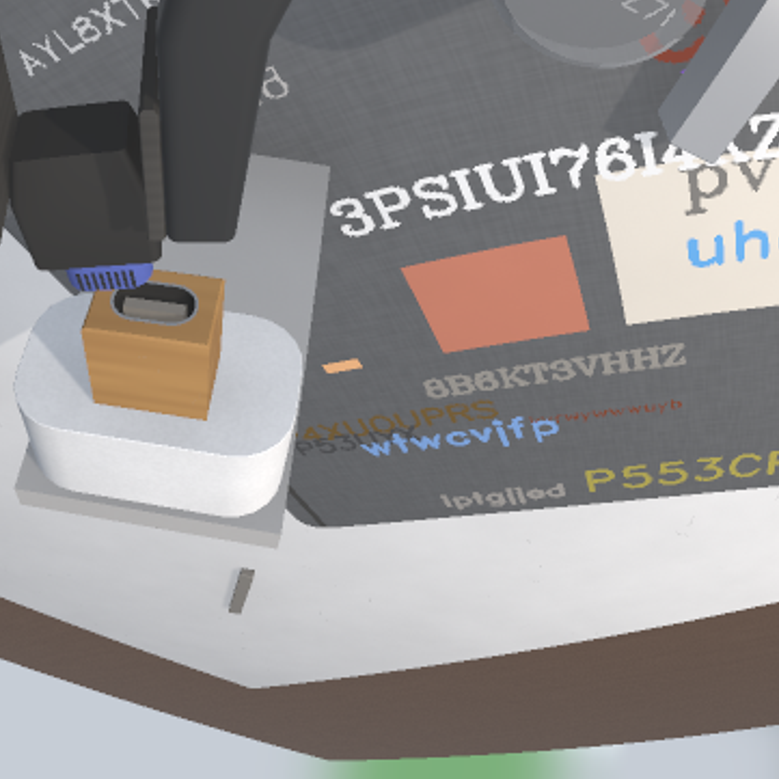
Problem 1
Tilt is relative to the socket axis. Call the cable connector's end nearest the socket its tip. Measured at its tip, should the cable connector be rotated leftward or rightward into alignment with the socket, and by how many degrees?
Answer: Leftward, 6°
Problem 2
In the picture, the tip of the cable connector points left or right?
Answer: right
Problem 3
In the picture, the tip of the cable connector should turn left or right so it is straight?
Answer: left
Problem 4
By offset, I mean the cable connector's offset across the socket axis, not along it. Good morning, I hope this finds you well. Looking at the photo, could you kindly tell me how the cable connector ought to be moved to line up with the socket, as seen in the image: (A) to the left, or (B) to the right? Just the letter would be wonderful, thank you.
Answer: B
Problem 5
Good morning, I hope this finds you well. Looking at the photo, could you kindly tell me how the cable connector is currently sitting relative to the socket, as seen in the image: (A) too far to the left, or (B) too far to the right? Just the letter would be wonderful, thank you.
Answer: A
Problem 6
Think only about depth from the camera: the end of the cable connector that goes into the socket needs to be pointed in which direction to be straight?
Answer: Toward the camera
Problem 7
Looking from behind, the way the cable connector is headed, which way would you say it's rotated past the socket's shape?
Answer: Counterclockwise.
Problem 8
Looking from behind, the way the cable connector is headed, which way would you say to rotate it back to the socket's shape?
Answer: Clockwise.
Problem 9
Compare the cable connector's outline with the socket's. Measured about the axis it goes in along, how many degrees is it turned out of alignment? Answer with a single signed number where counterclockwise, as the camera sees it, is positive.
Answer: +10 degrees
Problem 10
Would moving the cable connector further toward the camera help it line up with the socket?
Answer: No
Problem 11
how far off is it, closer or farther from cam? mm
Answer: closer, 3 mm
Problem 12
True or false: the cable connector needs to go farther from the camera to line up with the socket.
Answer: True
